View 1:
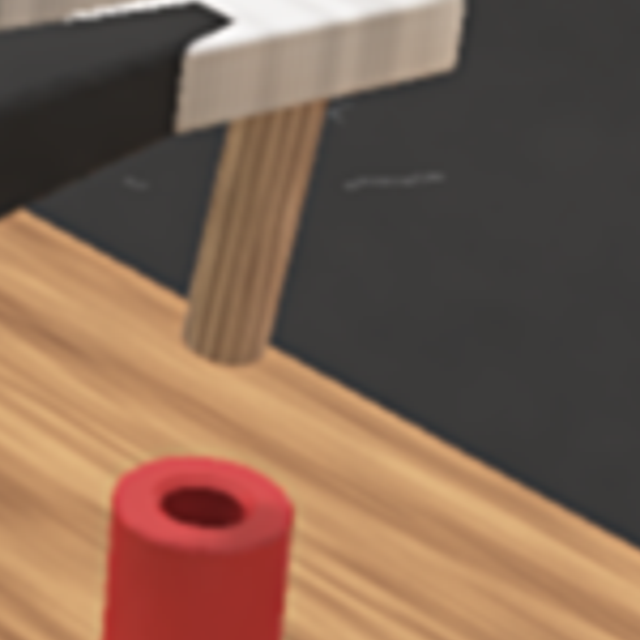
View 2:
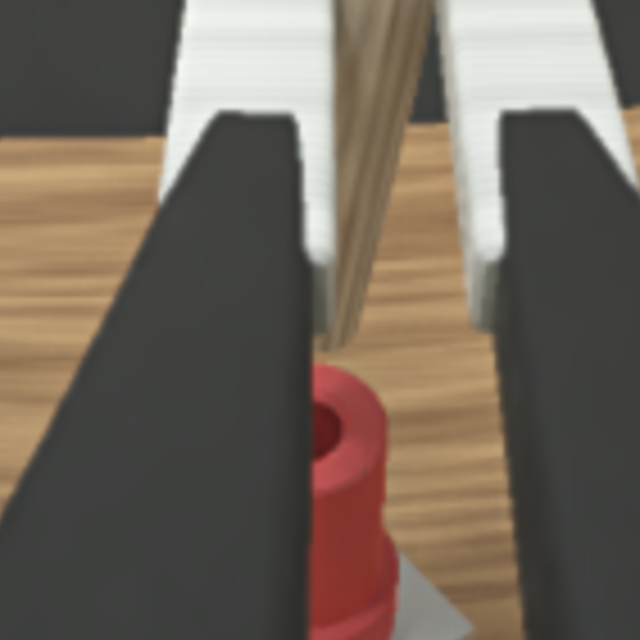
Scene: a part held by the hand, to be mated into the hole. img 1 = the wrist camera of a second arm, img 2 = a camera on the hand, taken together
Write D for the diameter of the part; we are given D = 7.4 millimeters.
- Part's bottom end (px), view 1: (223, 341)
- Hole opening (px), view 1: (203, 500)
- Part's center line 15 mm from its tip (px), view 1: (258, 195)
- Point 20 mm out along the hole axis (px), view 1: (220, 299)
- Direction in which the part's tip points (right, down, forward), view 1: [-0.13, 0.89, 0.44]
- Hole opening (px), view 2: (302, 424)
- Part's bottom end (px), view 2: (315, 320)
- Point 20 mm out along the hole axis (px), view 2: (300, 291)
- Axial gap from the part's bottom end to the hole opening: 16.7 mm
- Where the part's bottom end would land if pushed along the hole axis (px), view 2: (316, 428)
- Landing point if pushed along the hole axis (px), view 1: (208, 508)
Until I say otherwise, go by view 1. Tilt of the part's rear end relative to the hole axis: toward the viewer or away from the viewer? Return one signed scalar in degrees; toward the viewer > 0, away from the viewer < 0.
5
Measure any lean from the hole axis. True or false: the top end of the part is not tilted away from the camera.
True
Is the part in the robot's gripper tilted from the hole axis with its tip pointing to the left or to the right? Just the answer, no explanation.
Left
